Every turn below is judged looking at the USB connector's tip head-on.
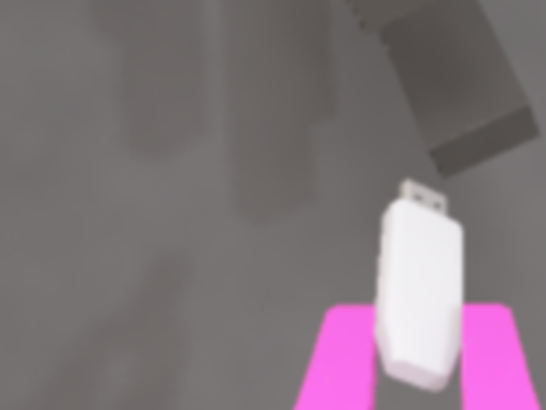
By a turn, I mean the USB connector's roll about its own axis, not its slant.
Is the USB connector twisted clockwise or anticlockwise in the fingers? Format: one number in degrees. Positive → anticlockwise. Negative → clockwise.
31.2
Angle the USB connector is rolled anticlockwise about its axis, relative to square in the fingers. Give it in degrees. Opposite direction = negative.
31.2
